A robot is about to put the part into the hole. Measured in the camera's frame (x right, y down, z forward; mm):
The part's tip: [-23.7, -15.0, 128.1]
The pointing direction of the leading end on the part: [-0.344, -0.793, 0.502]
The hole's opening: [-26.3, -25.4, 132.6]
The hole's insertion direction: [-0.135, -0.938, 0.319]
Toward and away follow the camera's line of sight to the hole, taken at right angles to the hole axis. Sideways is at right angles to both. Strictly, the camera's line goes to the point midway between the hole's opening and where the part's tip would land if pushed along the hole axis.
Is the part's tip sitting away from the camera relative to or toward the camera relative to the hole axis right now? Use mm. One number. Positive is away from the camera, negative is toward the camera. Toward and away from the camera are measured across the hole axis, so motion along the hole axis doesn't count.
-1.1
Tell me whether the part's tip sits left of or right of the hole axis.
right
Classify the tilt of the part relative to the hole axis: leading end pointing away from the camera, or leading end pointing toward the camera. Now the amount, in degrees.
away, 15°
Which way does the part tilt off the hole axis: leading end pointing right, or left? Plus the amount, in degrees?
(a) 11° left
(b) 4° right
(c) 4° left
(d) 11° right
a
